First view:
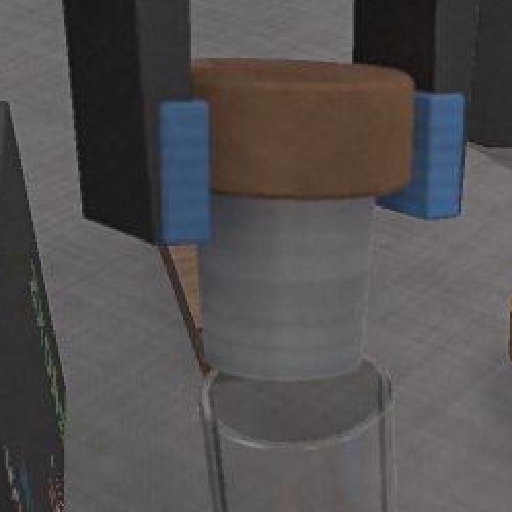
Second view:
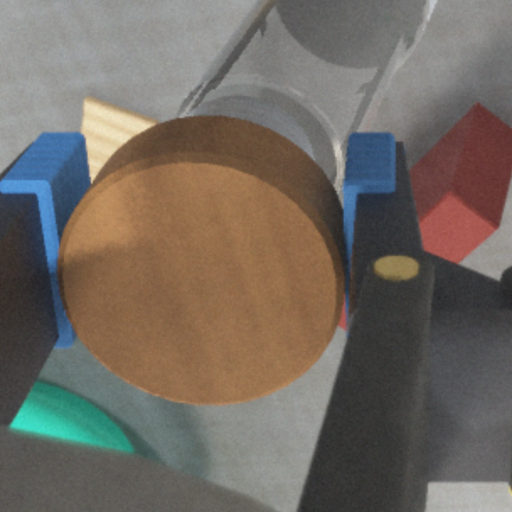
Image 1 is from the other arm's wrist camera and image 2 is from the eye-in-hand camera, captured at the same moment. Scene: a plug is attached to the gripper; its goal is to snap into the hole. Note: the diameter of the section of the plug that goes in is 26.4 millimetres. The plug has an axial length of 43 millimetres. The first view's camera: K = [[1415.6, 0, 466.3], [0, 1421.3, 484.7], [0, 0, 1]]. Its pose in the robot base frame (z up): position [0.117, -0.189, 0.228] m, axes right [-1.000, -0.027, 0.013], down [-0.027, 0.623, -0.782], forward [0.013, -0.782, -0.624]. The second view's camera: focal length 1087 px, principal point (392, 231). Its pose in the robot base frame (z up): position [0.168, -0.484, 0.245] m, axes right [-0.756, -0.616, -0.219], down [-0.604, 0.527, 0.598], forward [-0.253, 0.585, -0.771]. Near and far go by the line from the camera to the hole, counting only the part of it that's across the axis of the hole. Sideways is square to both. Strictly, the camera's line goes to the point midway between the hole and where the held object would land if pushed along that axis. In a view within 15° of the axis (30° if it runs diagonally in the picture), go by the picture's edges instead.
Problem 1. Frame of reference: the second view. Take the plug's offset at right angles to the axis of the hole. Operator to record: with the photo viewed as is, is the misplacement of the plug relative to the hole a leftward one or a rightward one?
Leftward

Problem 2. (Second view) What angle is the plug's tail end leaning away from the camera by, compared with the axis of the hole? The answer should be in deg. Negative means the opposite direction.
-17

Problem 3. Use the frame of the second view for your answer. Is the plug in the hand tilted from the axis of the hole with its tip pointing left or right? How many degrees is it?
Left, 5 degrees

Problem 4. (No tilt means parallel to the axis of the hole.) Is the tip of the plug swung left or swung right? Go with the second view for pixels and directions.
It's swung left.

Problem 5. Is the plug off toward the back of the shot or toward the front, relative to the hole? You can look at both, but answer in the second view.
Toward the front

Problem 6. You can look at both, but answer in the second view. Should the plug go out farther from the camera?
Yes
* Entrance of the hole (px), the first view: (296, 389)
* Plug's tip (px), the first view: (284, 357)
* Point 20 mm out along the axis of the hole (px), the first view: (287, 277)
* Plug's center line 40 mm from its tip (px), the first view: (285, 87)
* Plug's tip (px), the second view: (241, 165)
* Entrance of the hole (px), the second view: (258, 154)
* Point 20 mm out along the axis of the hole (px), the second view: (217, 225)
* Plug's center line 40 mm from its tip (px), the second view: (203, 280)
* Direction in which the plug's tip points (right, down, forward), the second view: [0.00, -0.43, 0.90]
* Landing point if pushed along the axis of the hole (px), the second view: (252, 147)
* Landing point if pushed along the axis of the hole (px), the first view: (286, 387)
